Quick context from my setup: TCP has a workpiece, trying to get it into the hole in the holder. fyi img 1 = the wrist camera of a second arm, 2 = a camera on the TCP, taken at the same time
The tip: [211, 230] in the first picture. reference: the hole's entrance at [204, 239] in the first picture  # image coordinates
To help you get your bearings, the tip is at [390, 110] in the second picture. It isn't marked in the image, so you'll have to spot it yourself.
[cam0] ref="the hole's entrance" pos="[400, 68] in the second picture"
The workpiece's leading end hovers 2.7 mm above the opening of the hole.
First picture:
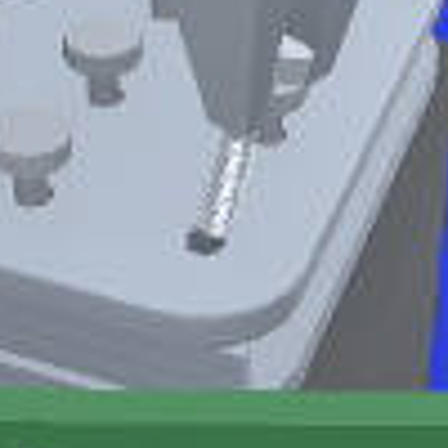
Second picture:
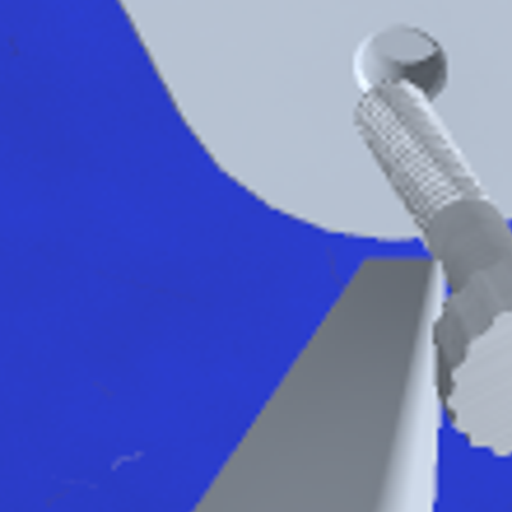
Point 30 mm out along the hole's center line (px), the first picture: [207, 54]
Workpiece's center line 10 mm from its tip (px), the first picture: [232, 162]
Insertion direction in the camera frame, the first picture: [0.02, 0.89, 0.46]
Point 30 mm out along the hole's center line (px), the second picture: [357, 361]
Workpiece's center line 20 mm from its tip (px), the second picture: [500, 291]
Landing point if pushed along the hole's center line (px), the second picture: [393, 89]
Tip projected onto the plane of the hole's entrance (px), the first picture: [211, 246]

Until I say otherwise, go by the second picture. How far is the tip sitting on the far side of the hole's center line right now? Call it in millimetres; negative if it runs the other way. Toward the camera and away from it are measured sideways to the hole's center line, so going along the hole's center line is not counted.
1.7

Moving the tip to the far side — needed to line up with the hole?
No

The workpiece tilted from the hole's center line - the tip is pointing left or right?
Left

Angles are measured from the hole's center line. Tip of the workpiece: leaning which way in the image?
Left

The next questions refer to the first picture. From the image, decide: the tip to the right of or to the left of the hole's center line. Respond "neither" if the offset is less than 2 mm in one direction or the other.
neither

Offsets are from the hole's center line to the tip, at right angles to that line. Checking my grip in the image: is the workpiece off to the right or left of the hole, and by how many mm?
Right, 1.0 mm

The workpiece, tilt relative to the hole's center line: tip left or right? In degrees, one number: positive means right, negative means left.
-15.1

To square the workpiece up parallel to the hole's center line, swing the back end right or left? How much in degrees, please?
Left, 15.1°
